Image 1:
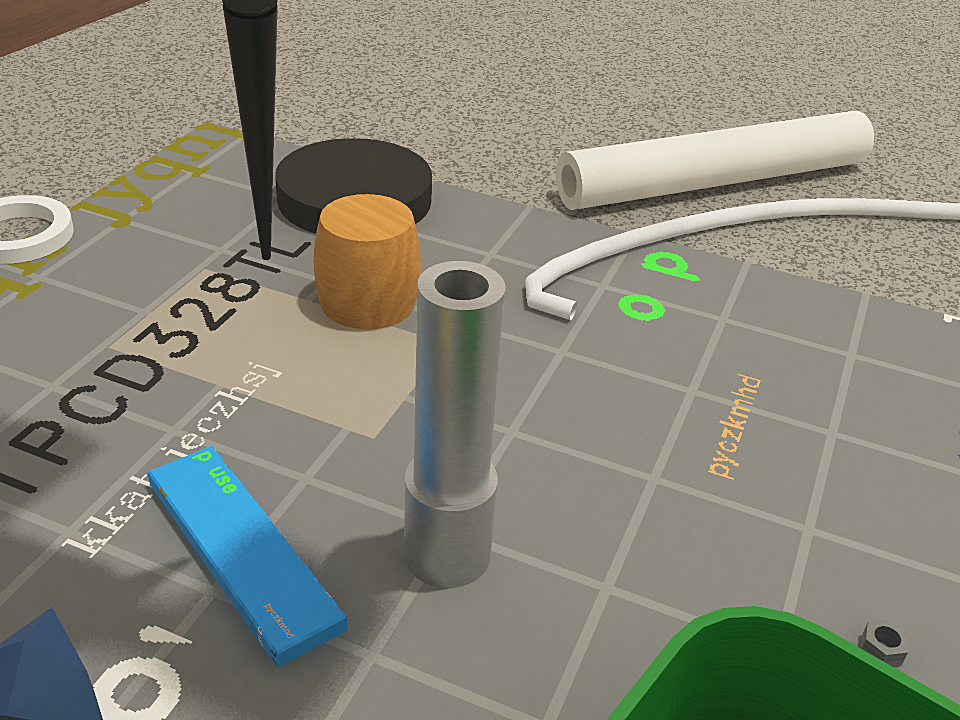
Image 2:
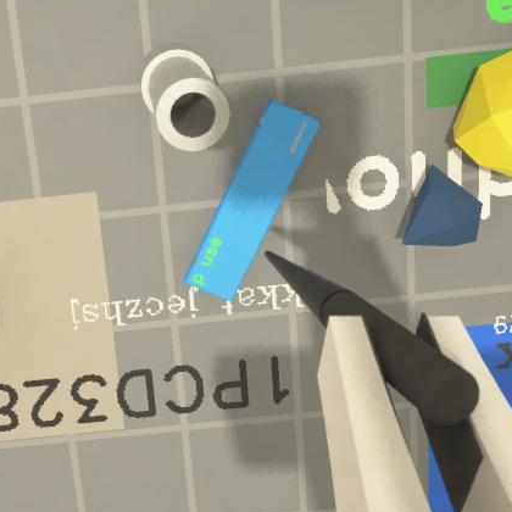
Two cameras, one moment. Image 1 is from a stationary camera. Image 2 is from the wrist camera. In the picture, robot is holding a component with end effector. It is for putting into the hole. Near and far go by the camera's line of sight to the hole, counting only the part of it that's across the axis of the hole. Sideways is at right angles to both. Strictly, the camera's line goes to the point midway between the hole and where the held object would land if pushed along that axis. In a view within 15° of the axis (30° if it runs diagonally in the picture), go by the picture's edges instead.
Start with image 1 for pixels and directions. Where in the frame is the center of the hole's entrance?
(461, 284)

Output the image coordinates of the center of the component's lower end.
(266, 257)

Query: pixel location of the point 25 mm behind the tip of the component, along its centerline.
(259, 154)

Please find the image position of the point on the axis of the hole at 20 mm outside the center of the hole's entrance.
(466, 199)

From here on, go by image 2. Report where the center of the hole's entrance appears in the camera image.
(192, 115)

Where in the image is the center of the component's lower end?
(267, 254)

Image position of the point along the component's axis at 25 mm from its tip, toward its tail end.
(296, 276)

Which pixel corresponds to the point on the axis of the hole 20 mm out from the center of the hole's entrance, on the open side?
(200, 129)

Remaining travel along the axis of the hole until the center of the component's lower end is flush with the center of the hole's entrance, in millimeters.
4 mm

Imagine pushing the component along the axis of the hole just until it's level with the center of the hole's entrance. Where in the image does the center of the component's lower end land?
(264, 248)

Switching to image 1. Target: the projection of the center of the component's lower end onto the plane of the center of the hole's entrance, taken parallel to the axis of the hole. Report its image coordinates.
(267, 274)

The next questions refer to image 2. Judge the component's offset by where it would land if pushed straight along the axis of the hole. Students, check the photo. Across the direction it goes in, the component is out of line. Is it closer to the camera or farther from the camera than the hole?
Farther

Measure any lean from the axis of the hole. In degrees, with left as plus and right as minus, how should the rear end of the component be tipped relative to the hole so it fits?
+8°

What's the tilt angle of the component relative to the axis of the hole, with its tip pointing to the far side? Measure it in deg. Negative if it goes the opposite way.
3

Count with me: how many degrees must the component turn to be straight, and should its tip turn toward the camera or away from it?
3 degrees, toward the camera.

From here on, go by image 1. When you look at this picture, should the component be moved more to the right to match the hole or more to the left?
right

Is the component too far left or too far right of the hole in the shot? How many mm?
Left, 40 mm
